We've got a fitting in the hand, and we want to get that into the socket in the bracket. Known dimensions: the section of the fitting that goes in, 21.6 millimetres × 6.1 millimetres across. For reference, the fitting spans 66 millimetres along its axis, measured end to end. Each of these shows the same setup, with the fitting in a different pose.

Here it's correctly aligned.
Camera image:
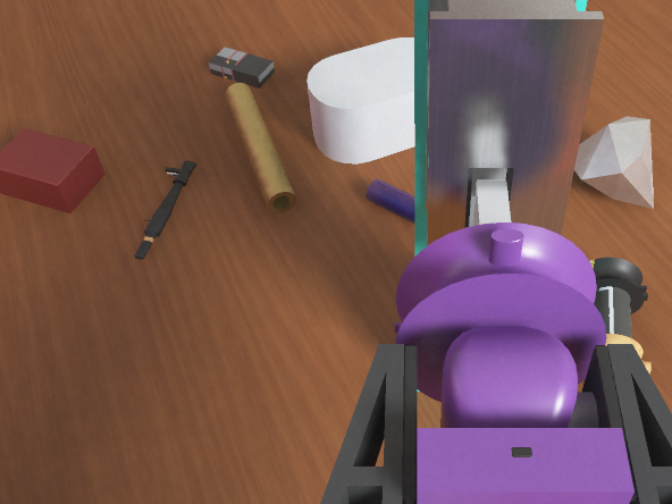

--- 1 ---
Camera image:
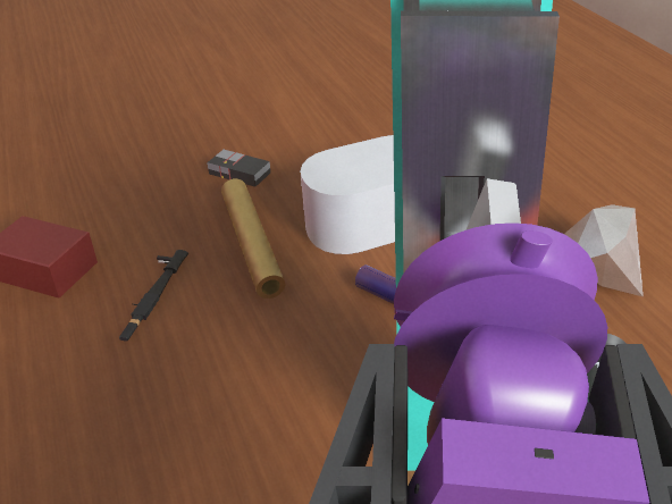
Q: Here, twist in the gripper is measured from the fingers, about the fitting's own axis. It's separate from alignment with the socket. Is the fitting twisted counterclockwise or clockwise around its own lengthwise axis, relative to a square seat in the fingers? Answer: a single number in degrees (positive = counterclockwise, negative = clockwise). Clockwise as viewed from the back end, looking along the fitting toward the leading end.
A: -13
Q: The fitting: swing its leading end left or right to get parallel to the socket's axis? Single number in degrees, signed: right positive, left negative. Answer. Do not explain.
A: -1
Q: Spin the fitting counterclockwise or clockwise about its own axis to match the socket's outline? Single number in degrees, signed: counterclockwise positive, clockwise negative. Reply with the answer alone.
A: 13
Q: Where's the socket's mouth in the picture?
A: (461, 222)
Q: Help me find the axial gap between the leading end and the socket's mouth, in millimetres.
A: 3.6

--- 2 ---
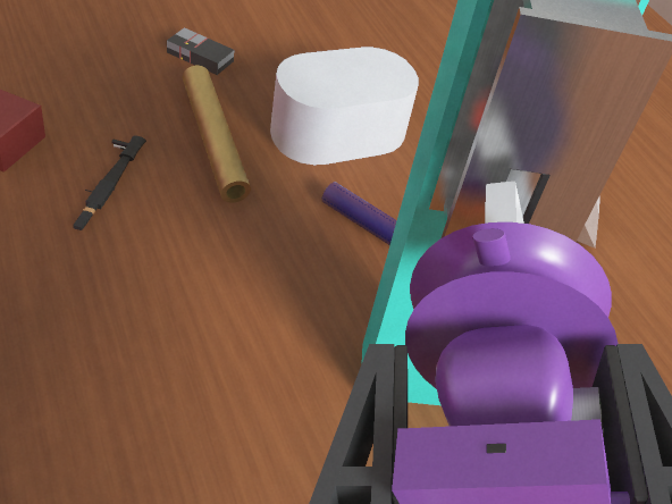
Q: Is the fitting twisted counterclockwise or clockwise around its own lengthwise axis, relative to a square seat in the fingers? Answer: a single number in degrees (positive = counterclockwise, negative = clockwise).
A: 13
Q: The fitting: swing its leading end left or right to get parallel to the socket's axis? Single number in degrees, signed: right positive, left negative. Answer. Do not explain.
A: -5
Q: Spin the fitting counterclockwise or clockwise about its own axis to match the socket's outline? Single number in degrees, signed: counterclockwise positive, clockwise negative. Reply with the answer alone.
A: -25
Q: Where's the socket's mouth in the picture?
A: (512, 211)
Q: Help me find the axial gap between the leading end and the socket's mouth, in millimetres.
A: 3.4

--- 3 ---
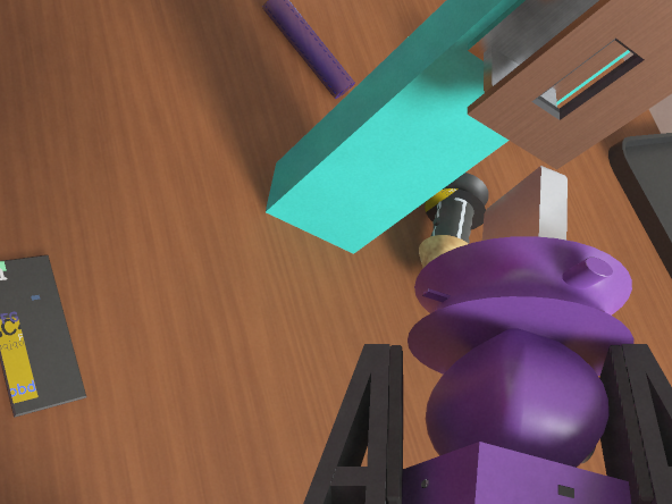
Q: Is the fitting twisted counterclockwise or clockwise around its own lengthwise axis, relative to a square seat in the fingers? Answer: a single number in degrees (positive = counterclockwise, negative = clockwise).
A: -27
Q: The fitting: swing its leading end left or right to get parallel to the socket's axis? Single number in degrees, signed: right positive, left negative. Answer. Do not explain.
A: -5
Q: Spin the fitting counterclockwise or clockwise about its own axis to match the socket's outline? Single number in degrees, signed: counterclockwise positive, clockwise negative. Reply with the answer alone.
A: -11
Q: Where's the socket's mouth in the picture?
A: (586, 81)
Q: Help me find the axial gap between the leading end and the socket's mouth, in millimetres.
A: 26.4

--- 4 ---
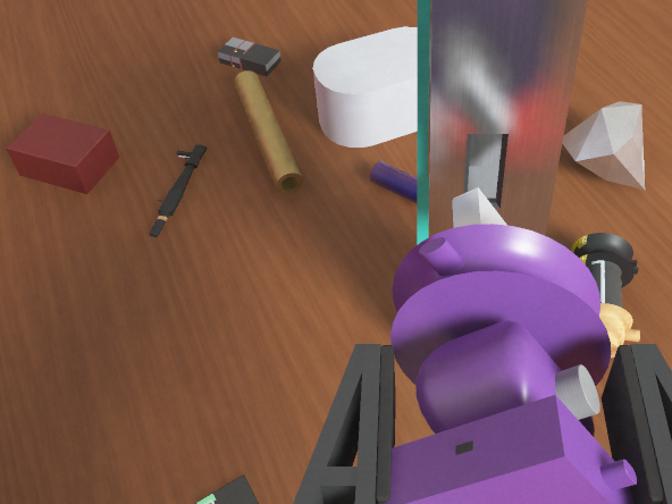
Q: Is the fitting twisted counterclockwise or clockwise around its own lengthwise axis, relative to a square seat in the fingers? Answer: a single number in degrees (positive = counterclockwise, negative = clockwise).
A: 32
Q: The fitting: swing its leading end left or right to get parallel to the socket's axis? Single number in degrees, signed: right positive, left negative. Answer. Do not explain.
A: 0
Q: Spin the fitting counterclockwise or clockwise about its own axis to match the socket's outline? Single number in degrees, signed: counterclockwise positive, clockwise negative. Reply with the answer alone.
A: -32
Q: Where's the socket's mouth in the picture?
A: (484, 172)
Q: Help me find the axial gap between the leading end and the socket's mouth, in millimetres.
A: 17.4
